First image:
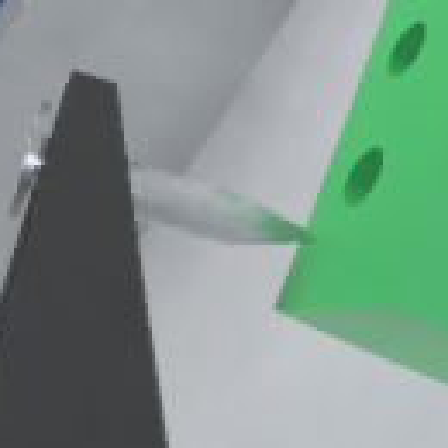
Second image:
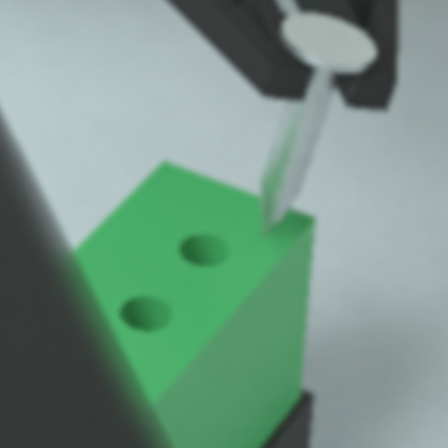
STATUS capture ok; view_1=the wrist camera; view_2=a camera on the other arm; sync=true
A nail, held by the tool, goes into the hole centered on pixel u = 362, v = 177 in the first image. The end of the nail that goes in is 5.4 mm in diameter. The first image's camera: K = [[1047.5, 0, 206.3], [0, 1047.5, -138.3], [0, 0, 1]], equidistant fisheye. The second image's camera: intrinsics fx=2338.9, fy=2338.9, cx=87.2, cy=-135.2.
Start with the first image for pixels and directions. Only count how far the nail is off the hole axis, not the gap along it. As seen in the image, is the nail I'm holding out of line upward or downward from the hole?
downward

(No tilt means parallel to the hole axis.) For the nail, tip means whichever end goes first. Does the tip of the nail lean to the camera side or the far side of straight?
It leans to the camera side, by 5°.

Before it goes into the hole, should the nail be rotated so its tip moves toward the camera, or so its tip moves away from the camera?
It should be rotated so its tip moves away from the camera.

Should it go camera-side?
Yes.

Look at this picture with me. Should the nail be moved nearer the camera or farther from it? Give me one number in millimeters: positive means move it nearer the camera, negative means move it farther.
+3 mm

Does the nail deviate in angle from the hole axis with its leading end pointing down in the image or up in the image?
Up

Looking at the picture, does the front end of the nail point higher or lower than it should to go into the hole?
higher
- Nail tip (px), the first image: (314, 238)
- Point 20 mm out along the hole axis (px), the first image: (189, 85)
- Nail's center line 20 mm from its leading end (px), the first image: (123, 188)
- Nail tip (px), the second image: (263, 236)
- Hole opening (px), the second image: (204, 250)
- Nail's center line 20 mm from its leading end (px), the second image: (306, 107)
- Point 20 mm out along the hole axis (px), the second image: (212, 122)
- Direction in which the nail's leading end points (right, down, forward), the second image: [-0.24, 0.88, 0.41]
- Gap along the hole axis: 0 mm
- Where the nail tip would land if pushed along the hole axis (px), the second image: (263, 238)
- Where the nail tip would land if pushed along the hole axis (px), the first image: (316, 239)
